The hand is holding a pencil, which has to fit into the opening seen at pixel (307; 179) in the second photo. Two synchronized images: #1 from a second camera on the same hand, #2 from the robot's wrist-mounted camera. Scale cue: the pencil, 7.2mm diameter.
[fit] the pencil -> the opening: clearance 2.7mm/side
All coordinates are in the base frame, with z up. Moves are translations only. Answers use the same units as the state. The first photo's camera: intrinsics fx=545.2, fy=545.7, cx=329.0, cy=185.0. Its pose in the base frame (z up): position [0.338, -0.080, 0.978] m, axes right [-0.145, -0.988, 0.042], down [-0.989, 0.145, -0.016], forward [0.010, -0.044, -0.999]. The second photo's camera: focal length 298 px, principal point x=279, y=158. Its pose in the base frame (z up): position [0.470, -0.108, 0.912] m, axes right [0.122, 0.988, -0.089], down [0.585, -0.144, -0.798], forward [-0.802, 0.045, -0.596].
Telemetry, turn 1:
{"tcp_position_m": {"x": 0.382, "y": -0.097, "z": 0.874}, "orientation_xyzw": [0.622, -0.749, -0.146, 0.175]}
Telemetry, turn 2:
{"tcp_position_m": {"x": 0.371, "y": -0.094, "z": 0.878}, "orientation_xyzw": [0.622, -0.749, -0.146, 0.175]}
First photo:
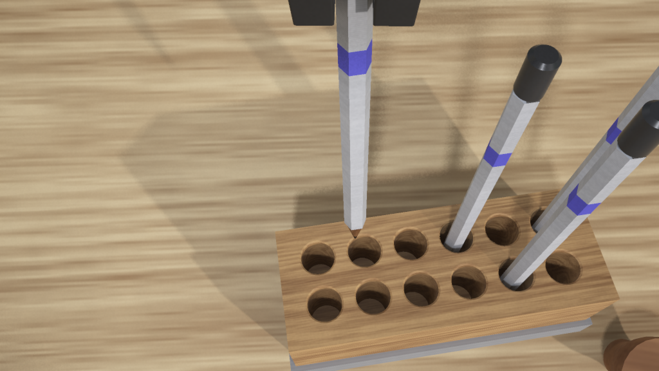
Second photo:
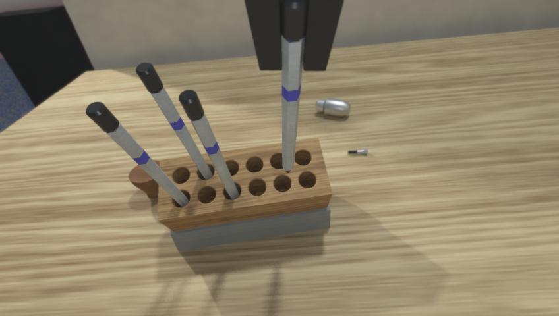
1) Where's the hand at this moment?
{"x": 0.371, "y": -0.094, "z": 0.878}
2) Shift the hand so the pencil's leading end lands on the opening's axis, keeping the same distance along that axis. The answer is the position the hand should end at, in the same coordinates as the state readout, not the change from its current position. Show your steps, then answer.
Now at {"x": 0.371, "y": -0.094, "z": 0.878}
Move by {"x": 0.000, "y": 0.014, "z": 0.000}
x: 0.371 + 0.000 = 0.371
y: -0.094 + 0.014 = -0.080
z: 0.878 + 0.000 = 0.878
Final answer: {"x": 0.371, "y": -0.080, "z": 0.878}
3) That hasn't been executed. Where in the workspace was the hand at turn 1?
{"x": 0.382, "y": -0.097, "z": 0.874}
